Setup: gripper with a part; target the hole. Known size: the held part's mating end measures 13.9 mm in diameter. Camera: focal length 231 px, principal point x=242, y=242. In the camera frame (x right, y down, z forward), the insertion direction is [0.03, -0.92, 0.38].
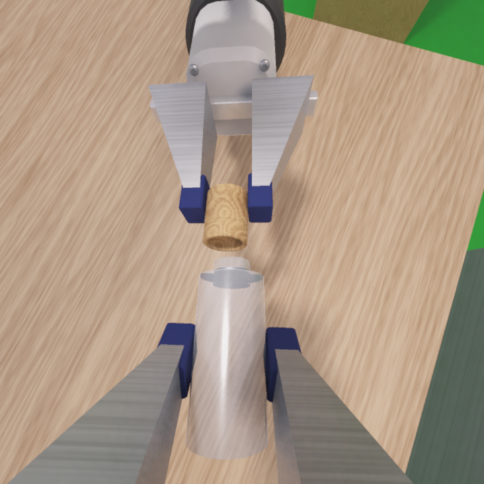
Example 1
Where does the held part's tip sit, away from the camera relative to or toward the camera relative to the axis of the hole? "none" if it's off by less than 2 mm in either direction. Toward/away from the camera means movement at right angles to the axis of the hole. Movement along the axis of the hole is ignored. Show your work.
Leading end at x=232, y=261, hole at x=225, y=244
Gap along the axis ≈ 8.4 mm
Pushed straight in, it lands at x=233, y=241
Its miss has a component of 2.7 px toward the camera
Scale that way ≈ 0.91 px/mm
Offset = 2.7 / 0.91 = 3.0 mm
Answer: toward
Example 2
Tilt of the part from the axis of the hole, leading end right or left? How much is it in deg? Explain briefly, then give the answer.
Leading end at x=232, y=261
50 mm back along its center line: x=227, y=417
If it were straight, that would be at x=224, y=417
The difference has a component of 3.6 px right
At about 3.25 px/mm, that's 3.6 / 3.25 = 1.1 mm
Its back end leans asin(1.1 / 50) = 1° that way, so its leading end points left
Answer: 1° left
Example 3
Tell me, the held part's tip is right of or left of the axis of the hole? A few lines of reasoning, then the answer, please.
Leading end at x=232, y=261, hole at x=225, y=244
Gap along the axis ≈ 8.4 mm
Pushed straight in, it lands at x=233, y=241
Its miss has a component of 8.2 px right
Scale that way ≈ 2.45 px/mm
Offset = 8.2 / 2.45 = 3.3 mm
Answer: right
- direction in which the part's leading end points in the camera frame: [0.01, -0.92, 0.38]
